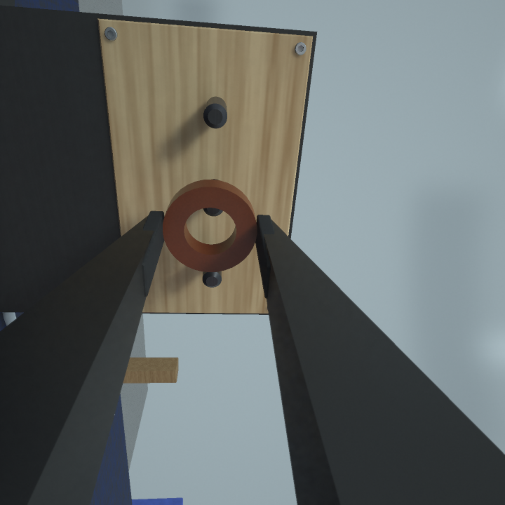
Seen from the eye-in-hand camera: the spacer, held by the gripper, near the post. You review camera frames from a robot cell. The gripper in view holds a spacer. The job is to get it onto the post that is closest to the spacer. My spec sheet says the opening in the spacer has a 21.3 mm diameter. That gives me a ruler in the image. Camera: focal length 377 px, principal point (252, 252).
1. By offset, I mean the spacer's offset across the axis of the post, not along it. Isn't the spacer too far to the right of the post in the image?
No

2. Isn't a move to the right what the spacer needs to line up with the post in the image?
Yes
